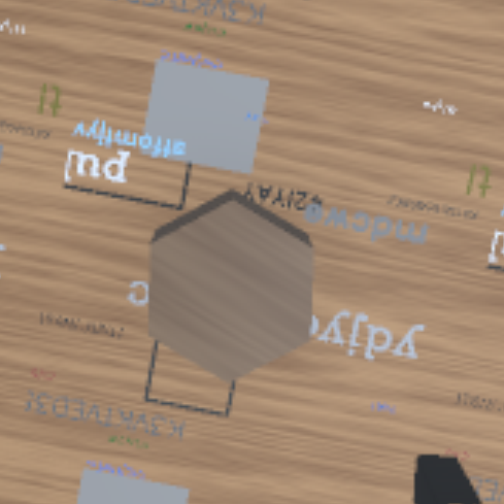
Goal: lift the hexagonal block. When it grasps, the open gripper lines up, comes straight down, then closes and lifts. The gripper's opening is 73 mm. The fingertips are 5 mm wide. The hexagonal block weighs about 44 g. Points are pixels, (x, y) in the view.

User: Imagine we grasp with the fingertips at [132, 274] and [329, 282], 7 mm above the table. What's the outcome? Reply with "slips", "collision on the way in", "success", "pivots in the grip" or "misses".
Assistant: success
